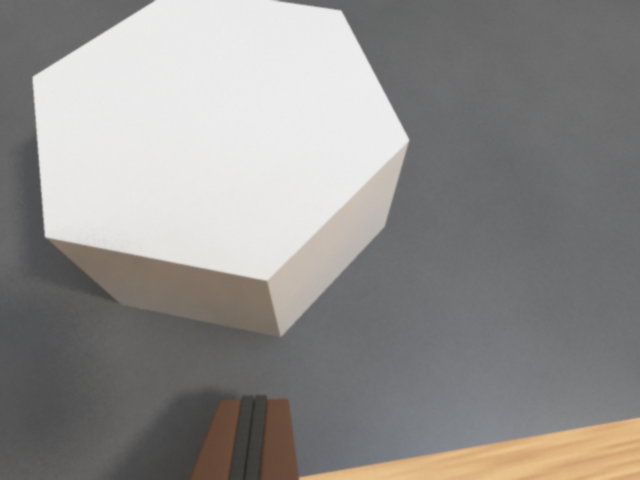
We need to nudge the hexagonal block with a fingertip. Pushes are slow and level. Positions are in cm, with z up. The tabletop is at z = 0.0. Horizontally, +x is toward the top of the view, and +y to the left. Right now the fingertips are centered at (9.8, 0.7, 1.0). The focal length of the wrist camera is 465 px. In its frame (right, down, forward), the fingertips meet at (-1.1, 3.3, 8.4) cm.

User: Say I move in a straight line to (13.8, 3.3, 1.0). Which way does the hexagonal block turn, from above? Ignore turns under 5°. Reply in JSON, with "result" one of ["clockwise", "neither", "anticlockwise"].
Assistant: {"result": "clockwise"}
